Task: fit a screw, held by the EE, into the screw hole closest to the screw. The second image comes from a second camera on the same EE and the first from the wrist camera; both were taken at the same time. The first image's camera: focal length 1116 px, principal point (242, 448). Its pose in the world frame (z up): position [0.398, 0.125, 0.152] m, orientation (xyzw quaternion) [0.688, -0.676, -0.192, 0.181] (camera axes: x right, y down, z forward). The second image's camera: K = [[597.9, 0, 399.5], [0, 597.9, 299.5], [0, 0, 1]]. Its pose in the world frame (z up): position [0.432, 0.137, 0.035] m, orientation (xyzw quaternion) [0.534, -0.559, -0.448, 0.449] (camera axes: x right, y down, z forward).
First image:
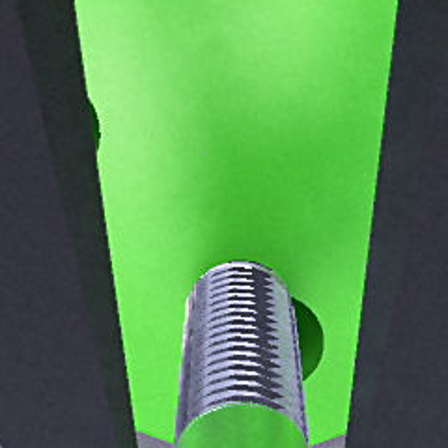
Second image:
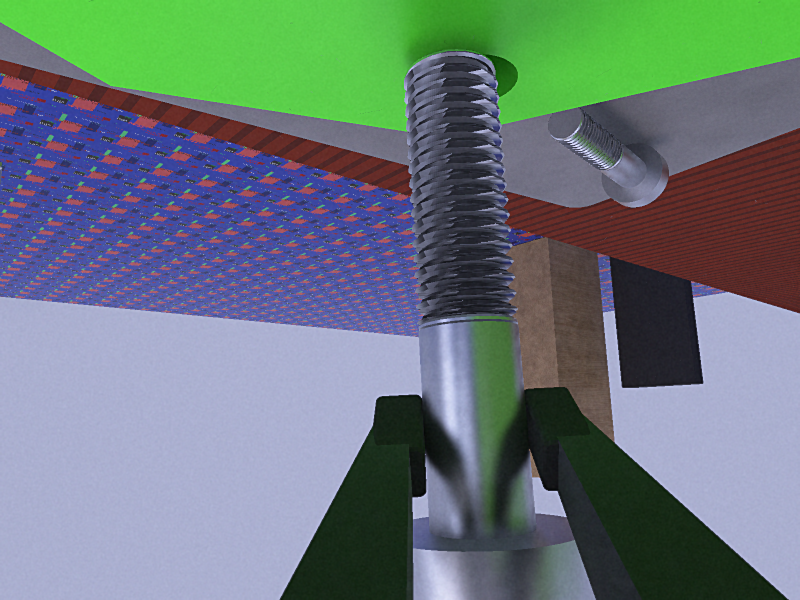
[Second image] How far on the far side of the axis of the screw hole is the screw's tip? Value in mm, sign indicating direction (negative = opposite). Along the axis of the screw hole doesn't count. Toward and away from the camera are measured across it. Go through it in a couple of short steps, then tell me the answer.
The second image: leading end at (449, 74), screw hole at (471, 81)
The first image: leading end at (239, 309), screw hole at (269, 343)
Let g be the gap along the axis, d the offset away from the second image's camera, and s the offset to the right in the second image
s ≈ -4.8 mm
In the second image it looks -1.8 mm out along the axis: 0.86 g + 0.51 d + 0.01 s = -1.8
In the first image it looks -6.3 mm out along the axis: 0.43 g + 0.9 d - 0.07 s = -6.3
Solving: g = 3.3 mm, d = -8.9 mm
Final answer: -8.9
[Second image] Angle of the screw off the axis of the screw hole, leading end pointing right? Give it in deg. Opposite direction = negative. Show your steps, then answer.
Leading end at (449, 74)
50 mm back along its center line: (466, 305)
If it were straight, that would be at (459, 305)
The difference has a component of 6.5 px right
At about 5.13 px/mm, that's 6.5 / 5.13 = 1.3 mm
Its back end leans asin(1.3 / 50) = 1° that way, so its leading end points left
Final answer: -1
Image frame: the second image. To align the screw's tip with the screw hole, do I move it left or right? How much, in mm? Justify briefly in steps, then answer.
Leading end at (449, 74), screw hole at (471, 81)
Gap along the axis ≈ 3.3 mm
Pushed straight in, it lands at (449, 60)
Its miss has a component of 21.8 px left
Scale that way ≈ 4.58 px/mm
Offset = 21.8 / 4.58 = 4.8 mm
Final answer: 4.8 mm right
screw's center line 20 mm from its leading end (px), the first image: (240, 357)
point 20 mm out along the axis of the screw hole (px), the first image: (269, 393)
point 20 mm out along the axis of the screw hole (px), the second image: (476, 163)
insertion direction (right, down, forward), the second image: [-0.02, -0.98, 0.20]
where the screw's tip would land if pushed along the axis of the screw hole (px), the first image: (240, 302)
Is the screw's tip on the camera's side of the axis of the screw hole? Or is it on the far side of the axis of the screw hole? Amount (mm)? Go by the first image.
8.4 mm to the camera's side
